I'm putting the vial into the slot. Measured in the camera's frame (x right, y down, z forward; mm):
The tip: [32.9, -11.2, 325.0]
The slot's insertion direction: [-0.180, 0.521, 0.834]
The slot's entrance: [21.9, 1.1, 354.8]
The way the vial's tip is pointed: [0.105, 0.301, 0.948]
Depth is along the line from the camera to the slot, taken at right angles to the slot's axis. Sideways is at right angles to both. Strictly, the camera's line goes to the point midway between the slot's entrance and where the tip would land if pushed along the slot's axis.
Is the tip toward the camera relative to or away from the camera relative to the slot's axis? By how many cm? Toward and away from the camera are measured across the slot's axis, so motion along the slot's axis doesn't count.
0.3 cm toward
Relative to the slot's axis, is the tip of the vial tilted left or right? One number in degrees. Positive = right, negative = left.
9.1
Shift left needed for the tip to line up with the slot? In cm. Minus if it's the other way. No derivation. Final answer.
0.7
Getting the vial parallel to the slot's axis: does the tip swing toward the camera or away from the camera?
toward
